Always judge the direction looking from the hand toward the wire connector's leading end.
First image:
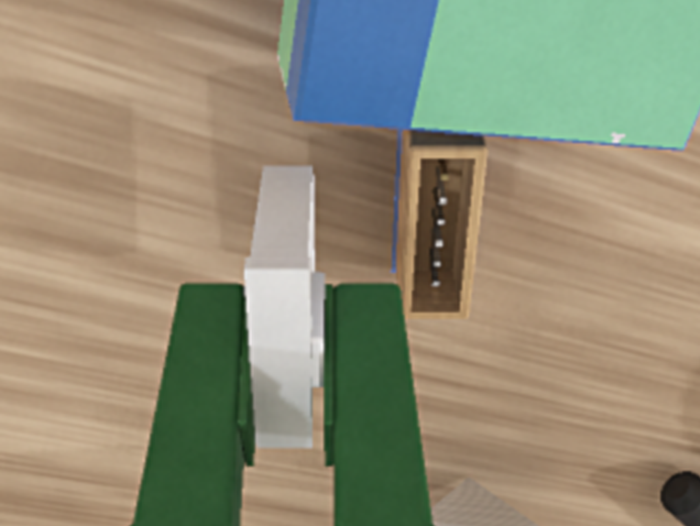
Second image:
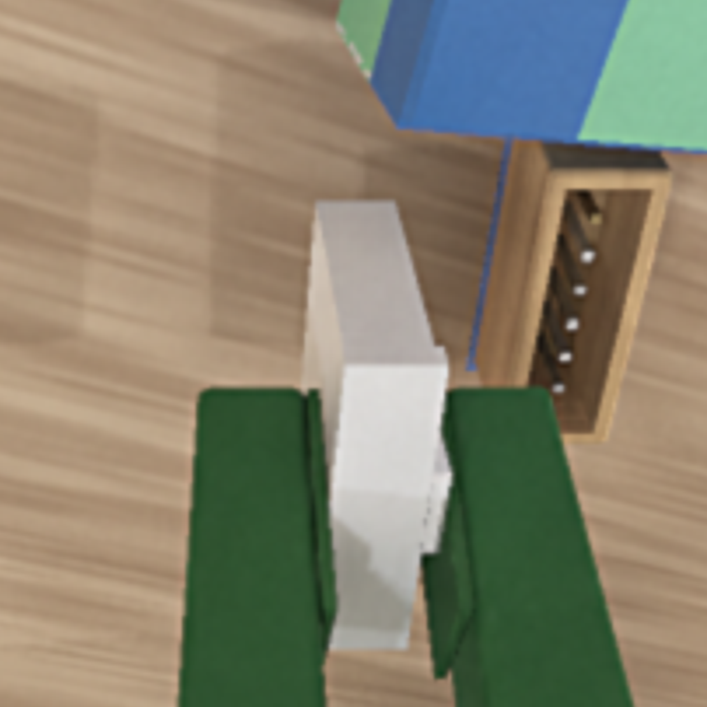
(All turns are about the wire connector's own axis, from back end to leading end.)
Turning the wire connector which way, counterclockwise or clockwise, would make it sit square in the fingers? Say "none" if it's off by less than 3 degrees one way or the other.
none
